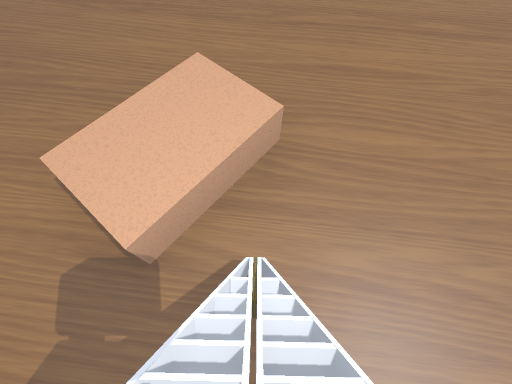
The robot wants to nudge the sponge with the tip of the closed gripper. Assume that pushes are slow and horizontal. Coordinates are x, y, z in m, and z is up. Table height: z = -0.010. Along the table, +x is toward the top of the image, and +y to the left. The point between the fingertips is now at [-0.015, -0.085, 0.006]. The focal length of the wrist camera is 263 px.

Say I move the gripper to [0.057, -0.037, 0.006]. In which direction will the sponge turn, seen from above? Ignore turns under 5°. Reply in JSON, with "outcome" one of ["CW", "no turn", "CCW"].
{"outcome": "no turn"}

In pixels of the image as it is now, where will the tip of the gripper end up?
[173, 139]

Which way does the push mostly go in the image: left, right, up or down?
up

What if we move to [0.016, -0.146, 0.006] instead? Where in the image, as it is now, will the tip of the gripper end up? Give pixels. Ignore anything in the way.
[373, 204]

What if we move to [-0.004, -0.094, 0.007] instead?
[273, 240]
